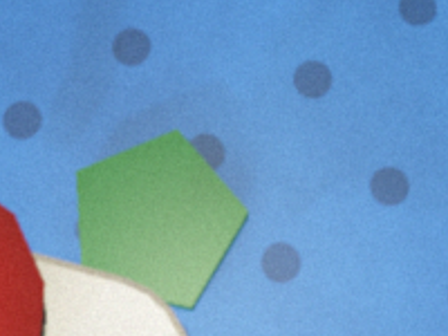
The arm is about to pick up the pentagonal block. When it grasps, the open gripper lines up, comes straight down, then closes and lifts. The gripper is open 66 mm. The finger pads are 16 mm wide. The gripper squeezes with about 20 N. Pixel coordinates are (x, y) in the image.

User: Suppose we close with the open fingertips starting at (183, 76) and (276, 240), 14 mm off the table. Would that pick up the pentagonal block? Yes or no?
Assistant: No
